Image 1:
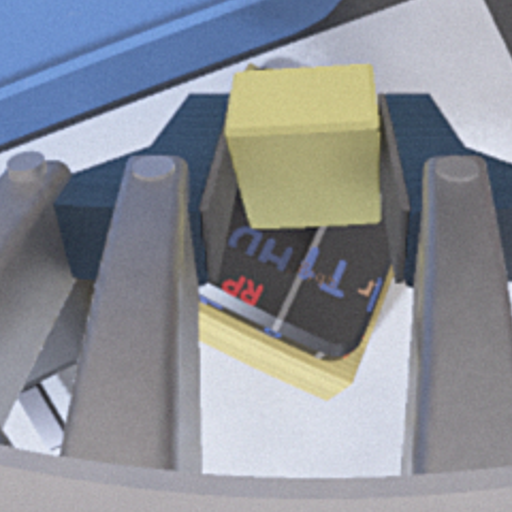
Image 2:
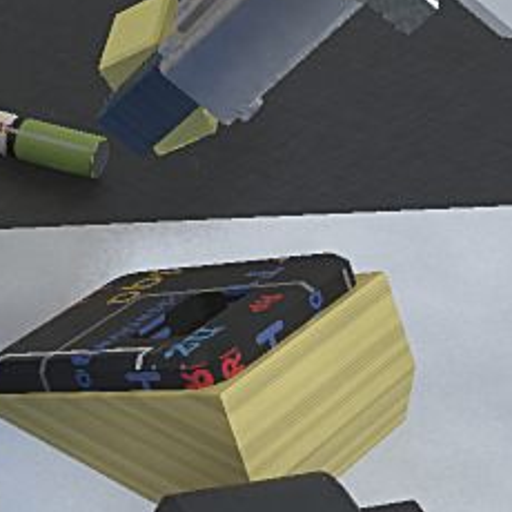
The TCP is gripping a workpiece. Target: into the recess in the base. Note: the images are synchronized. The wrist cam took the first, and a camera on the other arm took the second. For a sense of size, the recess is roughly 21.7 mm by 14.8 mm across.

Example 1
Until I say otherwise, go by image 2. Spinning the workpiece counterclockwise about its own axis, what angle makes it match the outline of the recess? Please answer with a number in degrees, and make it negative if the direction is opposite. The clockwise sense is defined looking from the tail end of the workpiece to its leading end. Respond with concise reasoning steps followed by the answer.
Across its leading end, its midline runs from (169,128) to (220,105)
Matched to the recess, that would run from (172,121) to (217,112)
So it's rolled about 21° counterclockwise
So: -21
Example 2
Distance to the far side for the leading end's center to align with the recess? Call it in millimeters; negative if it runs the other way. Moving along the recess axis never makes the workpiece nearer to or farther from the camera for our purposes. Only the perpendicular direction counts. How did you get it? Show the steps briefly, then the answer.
Image 2: leading end at (195,117), recess at (191,313)
Image 1: leading end at (315,196), recess at (261,224)
Let g be the gap along the axis, d the offset away from image 2's camera, and s the offset to the right in image 2
s ≈ 12.2 mm
In image 2 it looks 33.3 mm out along the axis: 0.96 g + 0.27 d - 0.01 s = 33.3
In image 1 it looks 6.0 mm across the axis (right is positive): 0.81 d + 0.59 s = 6.0
Solving: g = 35.2 mm, d = -1.5 mm
So: 1.5
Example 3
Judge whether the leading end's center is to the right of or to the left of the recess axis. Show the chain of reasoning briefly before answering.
Leading end at (195,117), recess at (191,313)
Gap along the axis ≈ 35.2 mm
Pushed straight in, it lands at (256,295)
Its miss has a component of 67.4 px right
Scale that way ≈ 5.52 px/mm
Offset = 67.4 / 5.52 = 12.2 mm
So: Right
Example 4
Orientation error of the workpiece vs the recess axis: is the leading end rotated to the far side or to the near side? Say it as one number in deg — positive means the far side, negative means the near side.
15
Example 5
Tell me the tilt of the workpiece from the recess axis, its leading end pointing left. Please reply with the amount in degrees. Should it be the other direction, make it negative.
-14
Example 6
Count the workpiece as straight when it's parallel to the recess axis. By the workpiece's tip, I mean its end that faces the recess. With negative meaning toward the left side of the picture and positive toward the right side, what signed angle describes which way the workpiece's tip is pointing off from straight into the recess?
+14°
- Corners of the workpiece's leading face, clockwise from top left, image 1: (260,172), (371,166), (375,221), (255,227)
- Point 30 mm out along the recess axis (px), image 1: (292,146)
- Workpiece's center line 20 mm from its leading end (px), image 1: (302,101)
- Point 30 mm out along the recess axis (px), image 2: (138,164)
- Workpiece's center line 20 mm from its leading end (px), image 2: (136,31)
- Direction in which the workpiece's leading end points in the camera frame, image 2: [0.59, 0.73, 0.35]
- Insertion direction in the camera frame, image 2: [0.36, 0.92, 0.16]
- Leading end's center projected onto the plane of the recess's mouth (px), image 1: (272,280)
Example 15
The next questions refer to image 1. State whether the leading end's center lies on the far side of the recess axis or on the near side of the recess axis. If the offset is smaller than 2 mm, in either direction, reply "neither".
Near side
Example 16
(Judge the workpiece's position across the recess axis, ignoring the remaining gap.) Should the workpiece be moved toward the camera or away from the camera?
away from the camera
